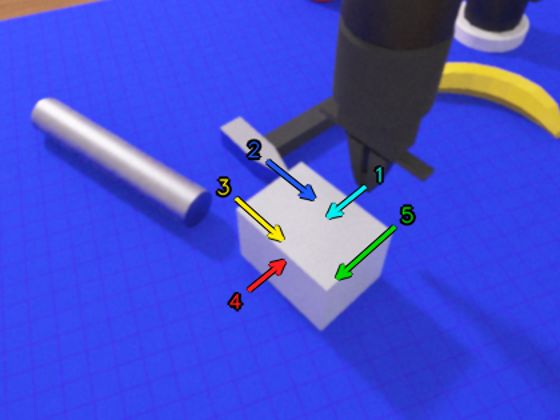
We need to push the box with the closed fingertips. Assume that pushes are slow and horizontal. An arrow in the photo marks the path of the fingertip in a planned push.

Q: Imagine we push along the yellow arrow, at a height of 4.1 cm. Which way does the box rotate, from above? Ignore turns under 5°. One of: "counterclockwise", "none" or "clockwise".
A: counterclockwise
